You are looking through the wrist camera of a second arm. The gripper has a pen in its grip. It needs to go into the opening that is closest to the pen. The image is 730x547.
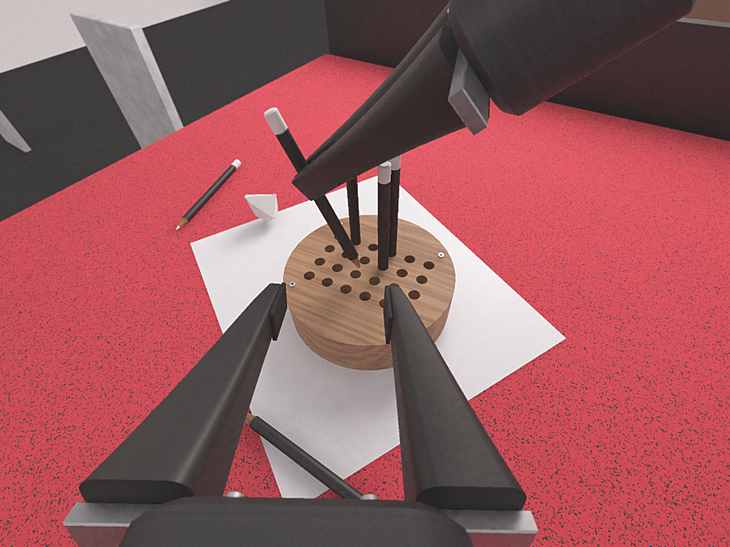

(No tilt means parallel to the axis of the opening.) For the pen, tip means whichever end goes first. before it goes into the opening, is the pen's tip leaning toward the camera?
yes
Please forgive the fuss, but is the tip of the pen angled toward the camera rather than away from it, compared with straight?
Yes
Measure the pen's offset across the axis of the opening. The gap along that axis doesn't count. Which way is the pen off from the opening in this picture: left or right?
right
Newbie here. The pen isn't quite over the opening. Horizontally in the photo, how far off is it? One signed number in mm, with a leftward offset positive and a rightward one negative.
-4.7 mm
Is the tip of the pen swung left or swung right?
It's swung right.
